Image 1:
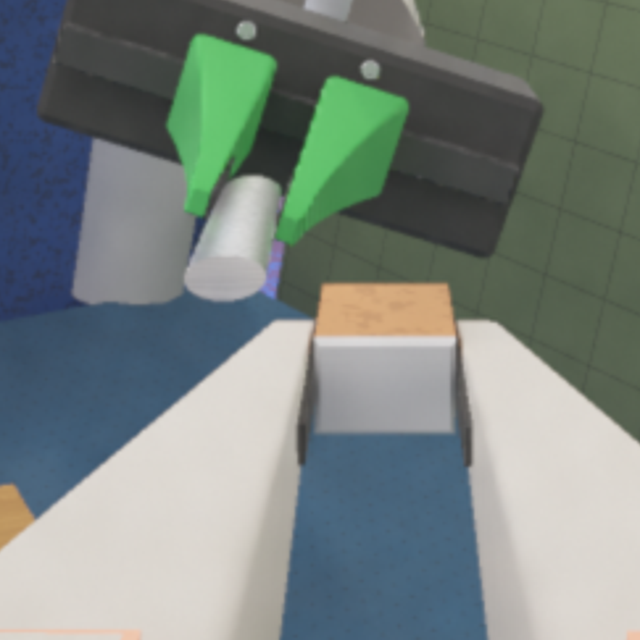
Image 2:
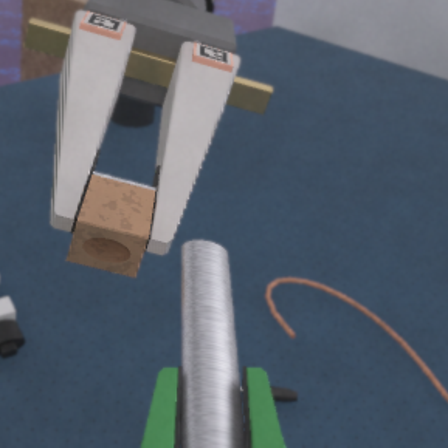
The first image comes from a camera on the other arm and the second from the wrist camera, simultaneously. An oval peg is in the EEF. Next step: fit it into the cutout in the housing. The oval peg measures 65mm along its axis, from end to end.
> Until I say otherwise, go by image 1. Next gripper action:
Tilt the oval peg's rear end 2° to the right and 3° toward the viewer, pivoting on its tip. Move the oval peg 24.9 mm to the right and 2.5 mm away from the viewer. Then guide it straight in.
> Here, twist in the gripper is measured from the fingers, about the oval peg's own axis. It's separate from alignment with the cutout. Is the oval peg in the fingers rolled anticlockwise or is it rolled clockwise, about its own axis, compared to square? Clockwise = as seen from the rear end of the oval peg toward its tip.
clockwise
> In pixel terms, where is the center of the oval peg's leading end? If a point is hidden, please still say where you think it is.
(225, 277)
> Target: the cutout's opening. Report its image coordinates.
(385, 325)
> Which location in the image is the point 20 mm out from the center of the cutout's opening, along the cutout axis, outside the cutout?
(385, 285)
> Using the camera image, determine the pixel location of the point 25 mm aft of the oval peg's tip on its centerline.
(237, 239)
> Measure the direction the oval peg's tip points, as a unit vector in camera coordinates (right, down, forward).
[0.05, 0.14, -0.99]
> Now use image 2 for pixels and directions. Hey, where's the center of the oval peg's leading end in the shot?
(205, 252)
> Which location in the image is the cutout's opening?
(106, 250)
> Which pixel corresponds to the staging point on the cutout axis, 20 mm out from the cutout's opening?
(93, 306)
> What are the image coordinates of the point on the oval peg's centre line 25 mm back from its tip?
(208, 329)
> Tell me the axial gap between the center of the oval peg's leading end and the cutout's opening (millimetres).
0.5
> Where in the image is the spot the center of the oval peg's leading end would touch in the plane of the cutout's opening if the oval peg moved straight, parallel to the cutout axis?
(205, 250)
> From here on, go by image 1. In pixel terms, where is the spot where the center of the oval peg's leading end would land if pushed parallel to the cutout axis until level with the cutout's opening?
(224, 278)
